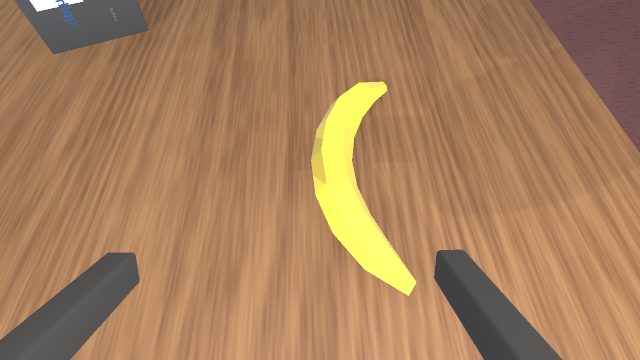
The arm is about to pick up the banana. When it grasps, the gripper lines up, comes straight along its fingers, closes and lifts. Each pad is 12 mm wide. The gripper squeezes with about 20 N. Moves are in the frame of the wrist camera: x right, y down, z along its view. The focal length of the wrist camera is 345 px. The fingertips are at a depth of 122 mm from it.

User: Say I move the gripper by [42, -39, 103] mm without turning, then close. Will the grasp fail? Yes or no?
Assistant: No

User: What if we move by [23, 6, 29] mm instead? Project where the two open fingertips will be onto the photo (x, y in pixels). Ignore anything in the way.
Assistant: [227, 264] and [464, 262]

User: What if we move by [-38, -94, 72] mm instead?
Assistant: [137, 67] and [323, 66]
